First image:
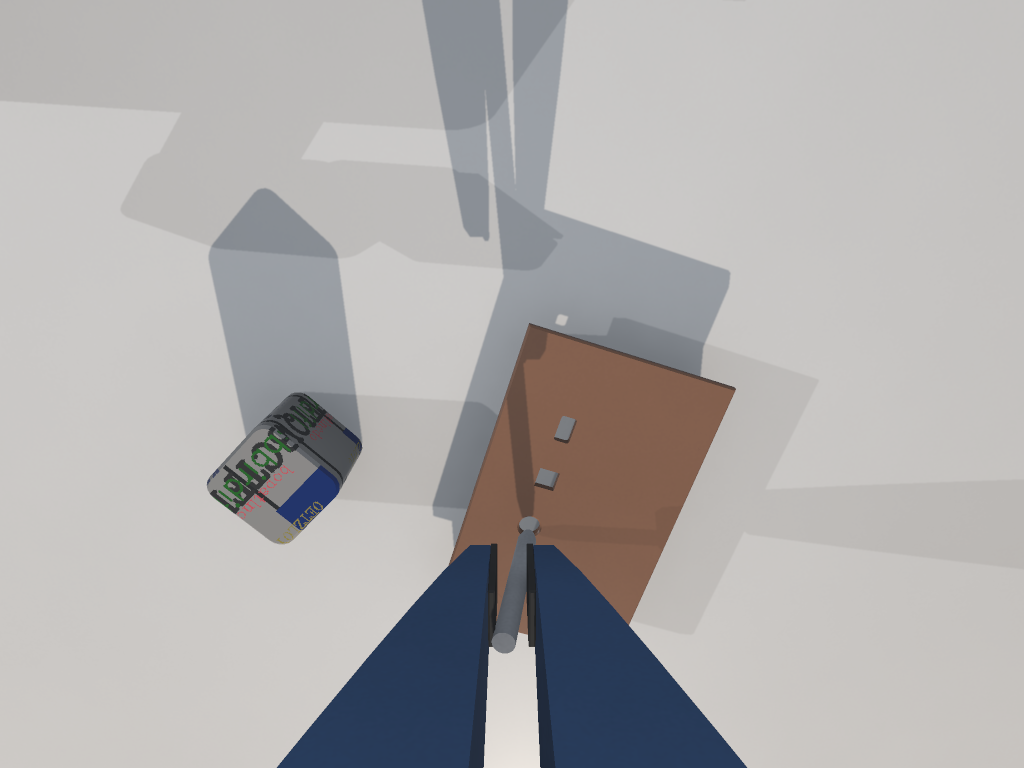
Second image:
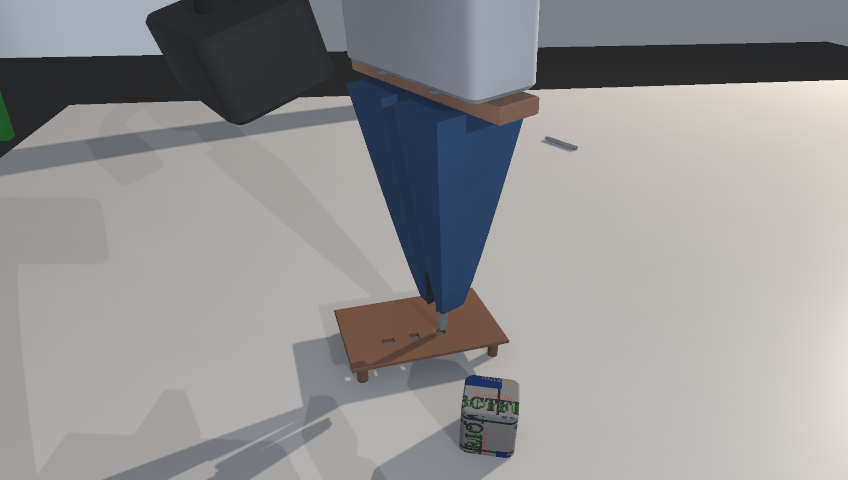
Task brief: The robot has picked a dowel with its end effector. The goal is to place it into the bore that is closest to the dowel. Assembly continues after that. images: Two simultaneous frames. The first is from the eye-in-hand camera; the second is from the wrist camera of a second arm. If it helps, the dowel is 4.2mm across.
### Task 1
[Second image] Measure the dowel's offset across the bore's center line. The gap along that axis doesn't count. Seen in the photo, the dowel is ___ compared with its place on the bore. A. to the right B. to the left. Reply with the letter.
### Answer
A

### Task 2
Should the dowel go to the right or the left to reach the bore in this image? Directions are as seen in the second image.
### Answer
The left

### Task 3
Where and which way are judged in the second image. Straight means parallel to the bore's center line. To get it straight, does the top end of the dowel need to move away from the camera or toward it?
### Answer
Away

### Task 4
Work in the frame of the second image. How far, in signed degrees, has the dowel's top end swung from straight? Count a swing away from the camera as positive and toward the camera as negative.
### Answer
-8°

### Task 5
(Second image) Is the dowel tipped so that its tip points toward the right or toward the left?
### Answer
Its tip points toward the left.
